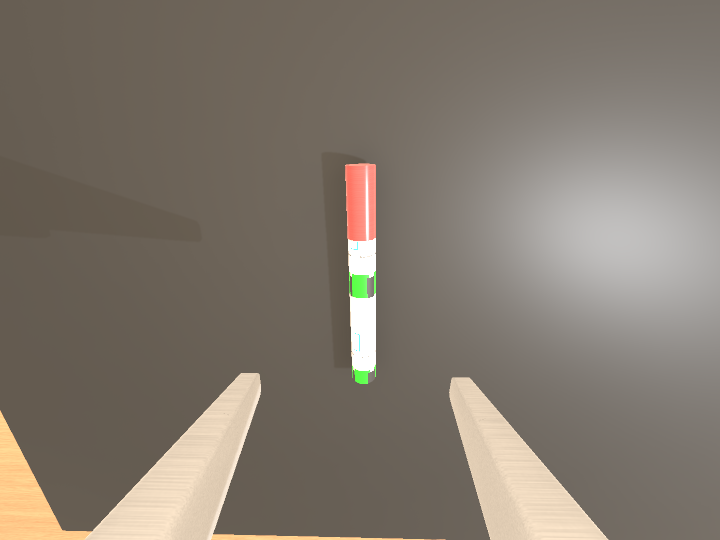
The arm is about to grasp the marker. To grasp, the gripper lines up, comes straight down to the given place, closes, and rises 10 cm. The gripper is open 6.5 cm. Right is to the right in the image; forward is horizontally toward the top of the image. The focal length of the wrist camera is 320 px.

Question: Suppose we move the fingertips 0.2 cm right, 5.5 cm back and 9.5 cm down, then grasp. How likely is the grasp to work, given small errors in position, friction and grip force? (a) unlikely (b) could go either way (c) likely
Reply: c

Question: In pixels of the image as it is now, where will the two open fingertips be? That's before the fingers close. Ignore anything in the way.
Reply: (313, 348) and (408, 350)
